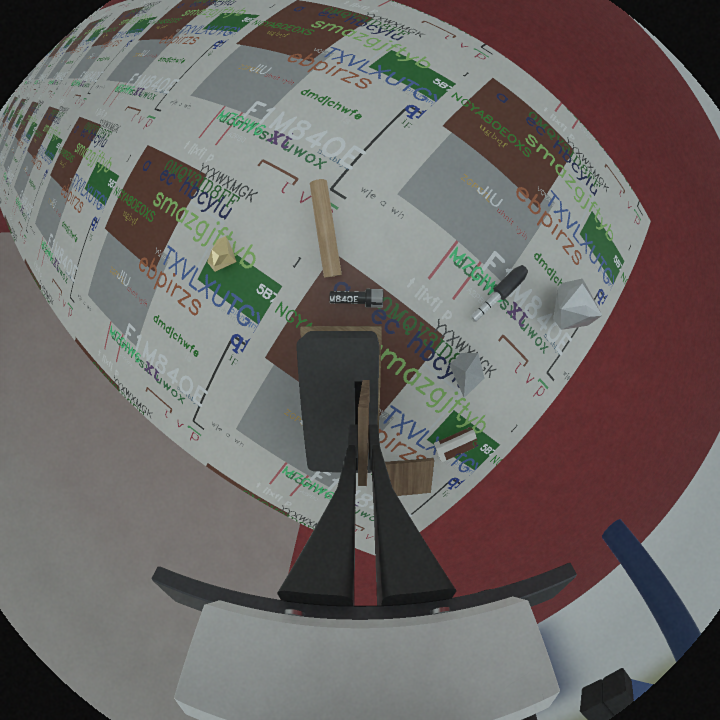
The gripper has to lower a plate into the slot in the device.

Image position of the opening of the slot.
[359, 410]
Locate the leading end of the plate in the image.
[365, 411]
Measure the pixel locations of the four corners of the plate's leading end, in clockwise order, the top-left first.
[362, 380], [369, 380], [368, 439], [362, 439]
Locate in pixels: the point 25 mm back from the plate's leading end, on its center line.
[364, 425]
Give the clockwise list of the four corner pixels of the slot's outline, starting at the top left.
[354, 381], [363, 381], [363, 437], [355, 436]
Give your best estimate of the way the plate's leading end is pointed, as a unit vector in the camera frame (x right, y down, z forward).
[0.04, -0.15, 0.99]
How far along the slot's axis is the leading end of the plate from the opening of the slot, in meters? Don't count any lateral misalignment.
0.0096 m
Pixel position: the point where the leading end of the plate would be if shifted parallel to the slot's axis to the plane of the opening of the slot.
[365, 404]
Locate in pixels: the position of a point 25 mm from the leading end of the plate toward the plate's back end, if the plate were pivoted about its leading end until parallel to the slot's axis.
[366, 430]
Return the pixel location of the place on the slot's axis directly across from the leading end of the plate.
[358, 417]
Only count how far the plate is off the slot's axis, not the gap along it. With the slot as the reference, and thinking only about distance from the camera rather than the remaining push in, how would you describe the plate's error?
Closer to the camera than the target
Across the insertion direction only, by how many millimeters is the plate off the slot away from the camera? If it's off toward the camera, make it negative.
-4.7 mm
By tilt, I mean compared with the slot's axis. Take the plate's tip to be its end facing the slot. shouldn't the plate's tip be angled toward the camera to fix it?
yes
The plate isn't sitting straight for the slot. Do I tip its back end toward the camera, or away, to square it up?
Away
